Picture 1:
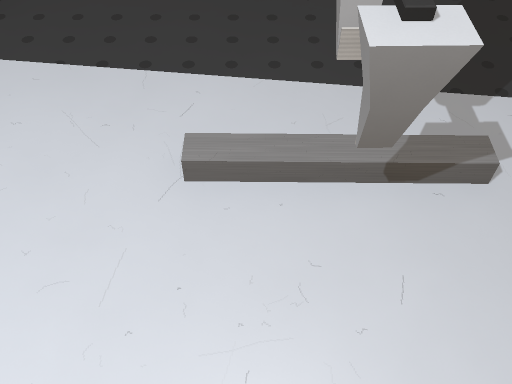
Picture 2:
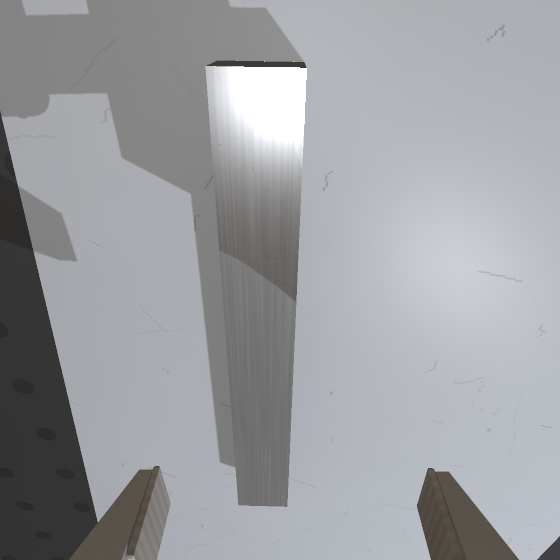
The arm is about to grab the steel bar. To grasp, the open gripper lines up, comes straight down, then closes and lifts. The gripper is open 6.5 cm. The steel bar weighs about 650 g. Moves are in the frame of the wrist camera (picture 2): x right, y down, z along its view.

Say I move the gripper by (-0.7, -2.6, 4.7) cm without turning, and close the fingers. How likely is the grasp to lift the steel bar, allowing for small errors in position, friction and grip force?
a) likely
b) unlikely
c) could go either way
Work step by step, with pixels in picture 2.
Open fingertips: (182, 350) and (357, 350)
Their height above the table: 1.3 cm
Way in: clear.
The fingers overlap it by 0.6 cm from their tips.
Width at the pads: 2.3 cm
Once gripped, the pads press on it head-on.
Weight: about 650 g
Center of mass: (262, 345), 0.1 cm horizontally from the middle of where it's gripped
The pads can hold that.
Answer: a

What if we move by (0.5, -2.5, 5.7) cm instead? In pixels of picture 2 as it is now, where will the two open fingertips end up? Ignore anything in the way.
(219, 350) and (383, 349)

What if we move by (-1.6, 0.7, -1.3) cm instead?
(78, 544) and (369, 547)

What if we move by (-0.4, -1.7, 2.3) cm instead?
(172, 392) and (381, 392)

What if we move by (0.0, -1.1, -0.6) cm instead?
(158, 454) and (430, 455)
